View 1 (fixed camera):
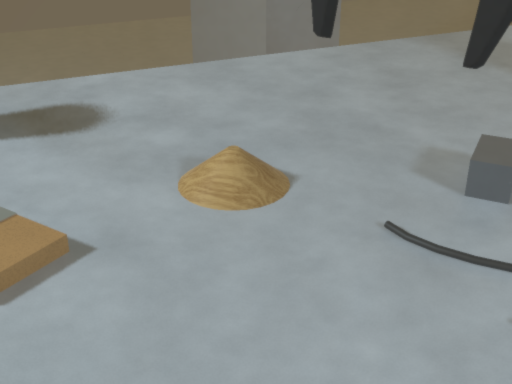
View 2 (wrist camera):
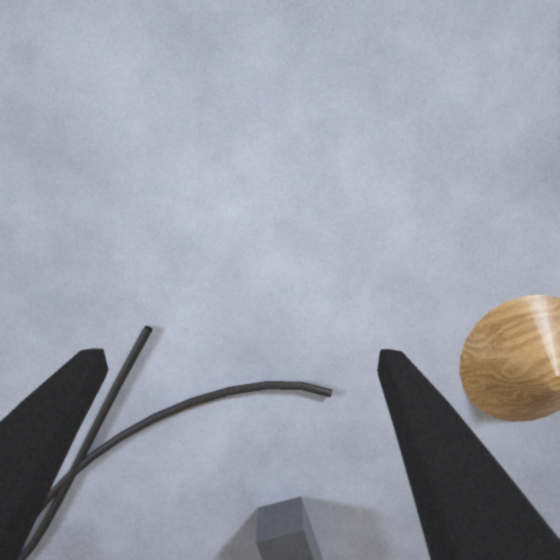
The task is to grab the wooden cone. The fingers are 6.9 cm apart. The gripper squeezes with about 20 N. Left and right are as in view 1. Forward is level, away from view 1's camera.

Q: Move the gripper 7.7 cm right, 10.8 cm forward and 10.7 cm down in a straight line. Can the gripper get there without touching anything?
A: Yes.
